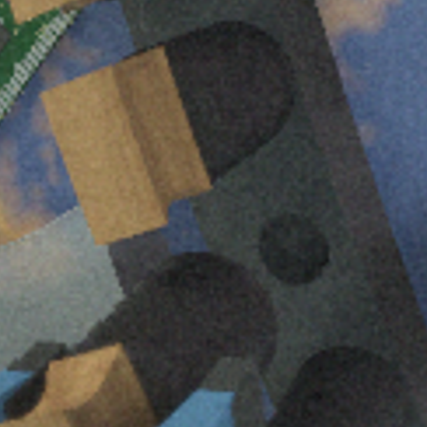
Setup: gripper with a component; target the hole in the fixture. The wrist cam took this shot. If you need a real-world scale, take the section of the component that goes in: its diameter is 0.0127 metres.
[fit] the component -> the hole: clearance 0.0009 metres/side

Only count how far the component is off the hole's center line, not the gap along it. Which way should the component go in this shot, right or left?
It should go right.
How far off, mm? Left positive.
4.9 mm
